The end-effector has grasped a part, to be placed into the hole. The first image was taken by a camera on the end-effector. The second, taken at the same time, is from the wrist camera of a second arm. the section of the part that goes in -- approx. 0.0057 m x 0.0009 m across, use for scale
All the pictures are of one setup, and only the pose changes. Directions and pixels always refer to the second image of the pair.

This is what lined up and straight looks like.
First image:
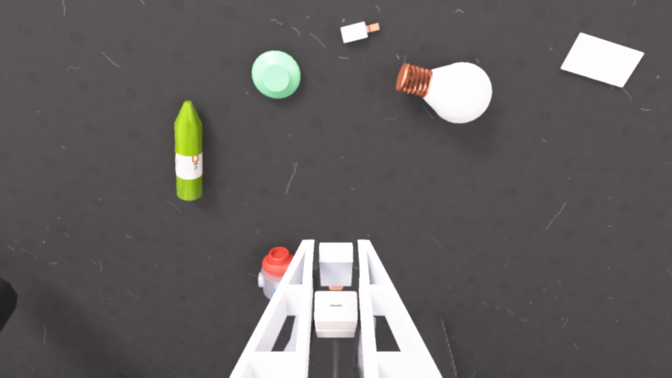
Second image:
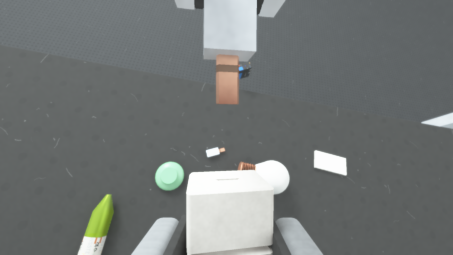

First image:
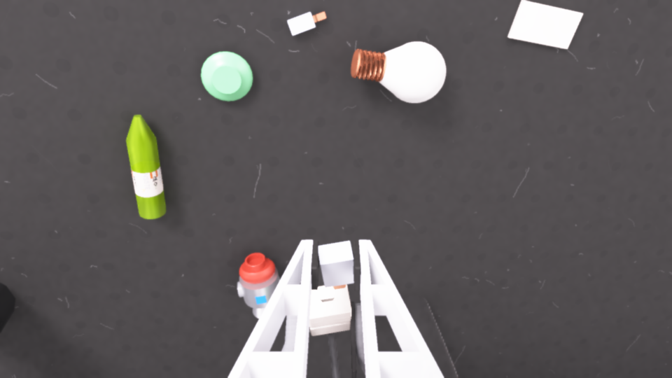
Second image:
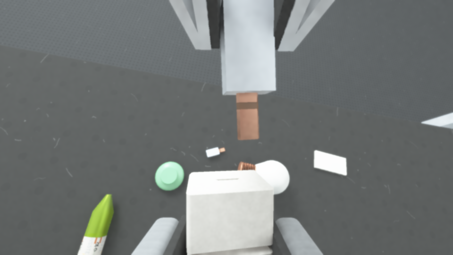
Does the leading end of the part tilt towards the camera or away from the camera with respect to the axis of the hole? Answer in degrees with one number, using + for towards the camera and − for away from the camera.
-1
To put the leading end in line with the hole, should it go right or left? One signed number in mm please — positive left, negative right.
+5
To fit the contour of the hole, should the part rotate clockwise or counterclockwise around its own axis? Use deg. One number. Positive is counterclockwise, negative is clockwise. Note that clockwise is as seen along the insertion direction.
0

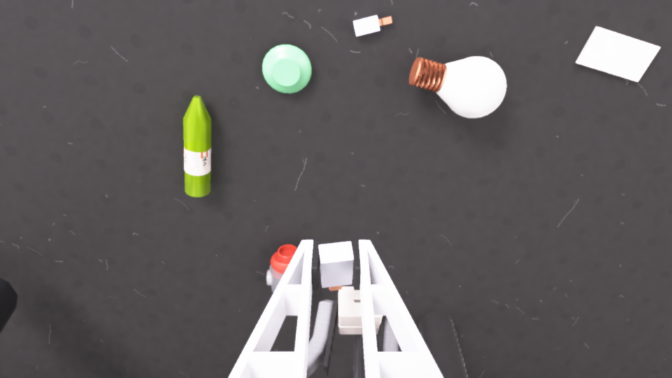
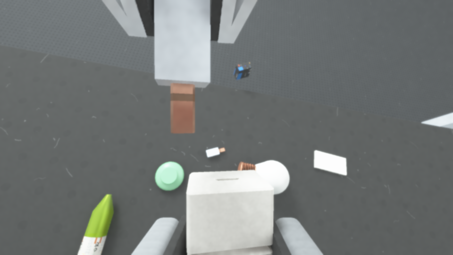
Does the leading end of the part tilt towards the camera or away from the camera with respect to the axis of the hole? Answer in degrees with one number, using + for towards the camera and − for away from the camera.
0
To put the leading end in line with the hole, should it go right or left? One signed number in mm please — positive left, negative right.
-11
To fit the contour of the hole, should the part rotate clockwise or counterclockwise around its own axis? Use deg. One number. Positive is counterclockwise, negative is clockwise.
-7

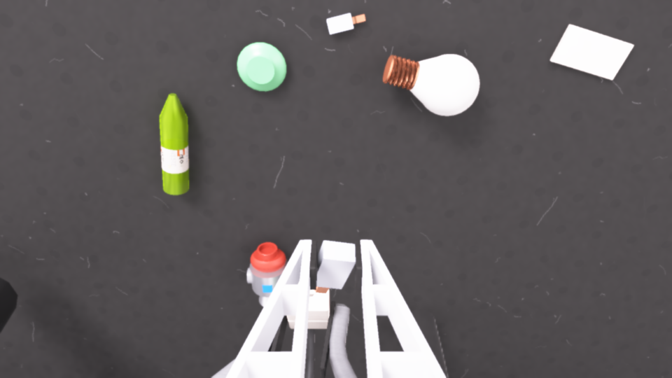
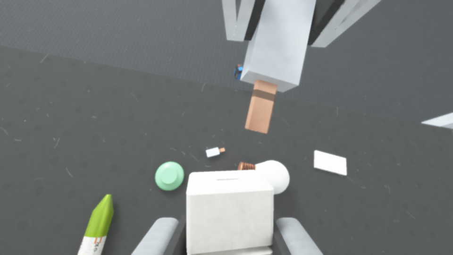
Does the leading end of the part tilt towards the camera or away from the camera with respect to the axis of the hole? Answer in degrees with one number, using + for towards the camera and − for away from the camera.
+7
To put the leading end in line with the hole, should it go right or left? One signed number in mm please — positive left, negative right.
+7
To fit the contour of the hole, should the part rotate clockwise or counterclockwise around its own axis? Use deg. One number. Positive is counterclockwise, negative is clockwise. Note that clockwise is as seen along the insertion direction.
0

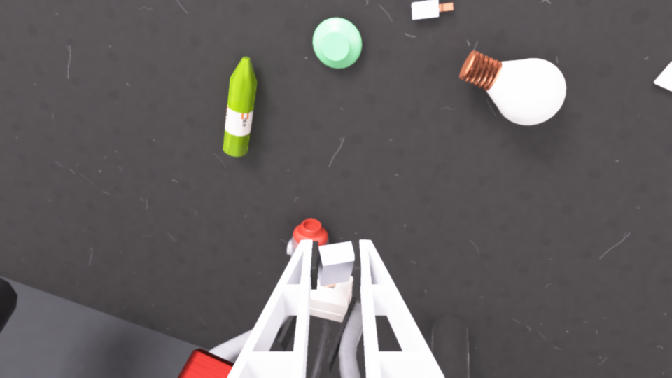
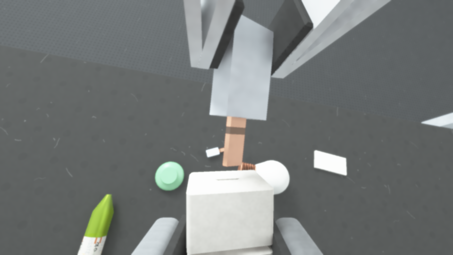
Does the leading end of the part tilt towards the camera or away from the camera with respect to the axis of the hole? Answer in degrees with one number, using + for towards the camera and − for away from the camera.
+1
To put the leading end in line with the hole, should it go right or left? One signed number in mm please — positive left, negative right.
+1
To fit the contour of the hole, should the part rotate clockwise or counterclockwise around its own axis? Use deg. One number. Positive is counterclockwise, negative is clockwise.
-25
